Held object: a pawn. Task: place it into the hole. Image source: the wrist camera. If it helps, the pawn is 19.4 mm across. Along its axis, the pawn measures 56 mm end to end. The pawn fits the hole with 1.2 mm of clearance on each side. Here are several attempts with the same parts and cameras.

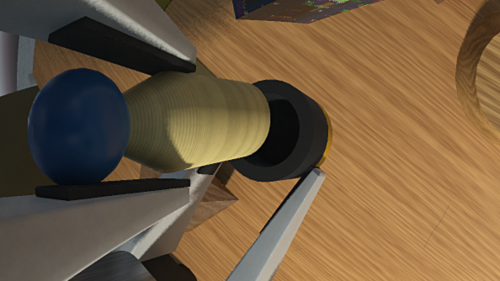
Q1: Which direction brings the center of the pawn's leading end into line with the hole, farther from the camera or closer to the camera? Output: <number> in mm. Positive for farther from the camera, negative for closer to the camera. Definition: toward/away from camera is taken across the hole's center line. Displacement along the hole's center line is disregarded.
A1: -2.2
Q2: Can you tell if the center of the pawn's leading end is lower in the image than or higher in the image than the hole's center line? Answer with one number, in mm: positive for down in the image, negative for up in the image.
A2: -1.2
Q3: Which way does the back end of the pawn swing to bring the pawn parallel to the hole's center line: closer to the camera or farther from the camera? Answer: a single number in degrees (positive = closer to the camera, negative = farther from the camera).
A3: 2.8
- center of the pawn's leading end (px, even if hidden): (239, 119)

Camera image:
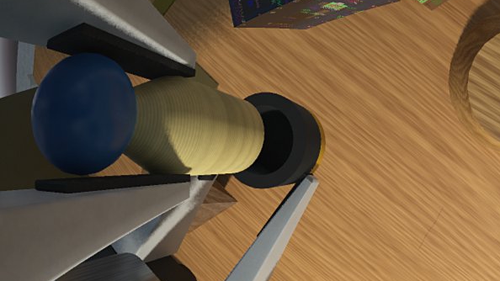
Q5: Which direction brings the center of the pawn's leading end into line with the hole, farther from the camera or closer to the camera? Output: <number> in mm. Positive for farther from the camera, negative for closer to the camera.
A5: 0.0
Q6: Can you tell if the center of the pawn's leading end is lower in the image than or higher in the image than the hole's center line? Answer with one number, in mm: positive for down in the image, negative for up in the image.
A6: 0.0
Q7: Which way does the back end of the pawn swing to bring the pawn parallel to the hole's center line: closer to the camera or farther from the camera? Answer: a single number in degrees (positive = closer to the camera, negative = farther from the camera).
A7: 0.0
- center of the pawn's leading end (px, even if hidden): (232, 135)

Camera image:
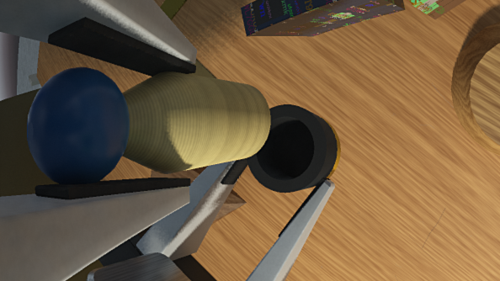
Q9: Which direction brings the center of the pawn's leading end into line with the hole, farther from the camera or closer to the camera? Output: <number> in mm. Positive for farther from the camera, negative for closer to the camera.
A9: -2.2
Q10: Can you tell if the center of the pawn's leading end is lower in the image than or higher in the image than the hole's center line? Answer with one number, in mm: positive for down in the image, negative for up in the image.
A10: -5.5
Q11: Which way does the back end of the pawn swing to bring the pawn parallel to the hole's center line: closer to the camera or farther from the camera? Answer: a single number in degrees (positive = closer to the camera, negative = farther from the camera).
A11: 3.8
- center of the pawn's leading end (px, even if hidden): (239, 121)

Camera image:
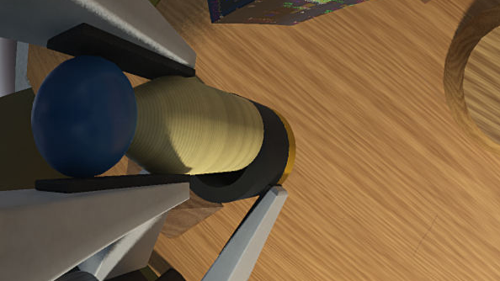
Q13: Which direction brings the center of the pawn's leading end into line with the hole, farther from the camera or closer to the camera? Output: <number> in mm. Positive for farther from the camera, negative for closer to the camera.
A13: 5.1
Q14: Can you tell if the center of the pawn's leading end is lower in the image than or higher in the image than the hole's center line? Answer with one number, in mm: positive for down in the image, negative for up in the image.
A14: -4.1
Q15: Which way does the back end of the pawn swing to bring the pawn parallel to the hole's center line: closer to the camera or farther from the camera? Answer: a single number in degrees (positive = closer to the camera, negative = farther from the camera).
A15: -0.5
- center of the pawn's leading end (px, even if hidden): (231, 133)

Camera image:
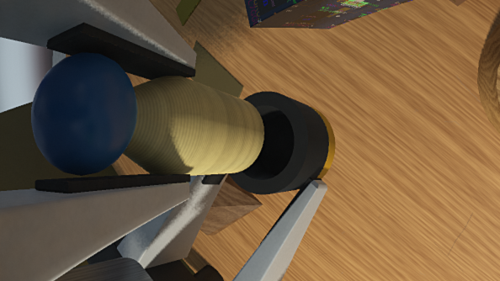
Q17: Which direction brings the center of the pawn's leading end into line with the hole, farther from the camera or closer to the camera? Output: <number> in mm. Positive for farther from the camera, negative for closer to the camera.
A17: -1.9
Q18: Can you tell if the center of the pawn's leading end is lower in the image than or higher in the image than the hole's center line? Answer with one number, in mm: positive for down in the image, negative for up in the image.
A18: -0.9
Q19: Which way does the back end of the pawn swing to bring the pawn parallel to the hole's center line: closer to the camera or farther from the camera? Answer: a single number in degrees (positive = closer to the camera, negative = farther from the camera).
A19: -6.3
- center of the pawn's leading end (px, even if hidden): (232, 135)

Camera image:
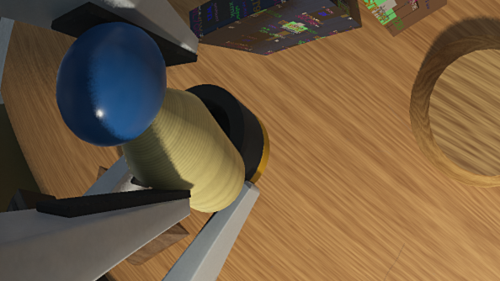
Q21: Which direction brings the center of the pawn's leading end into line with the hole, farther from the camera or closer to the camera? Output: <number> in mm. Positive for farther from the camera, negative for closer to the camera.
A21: 10.1
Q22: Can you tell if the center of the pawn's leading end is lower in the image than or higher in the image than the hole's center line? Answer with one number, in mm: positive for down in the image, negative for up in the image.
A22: 8.7
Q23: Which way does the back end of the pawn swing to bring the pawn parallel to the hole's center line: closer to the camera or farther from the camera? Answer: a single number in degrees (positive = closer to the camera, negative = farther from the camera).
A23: -3.5
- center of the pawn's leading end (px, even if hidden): (211, 175)
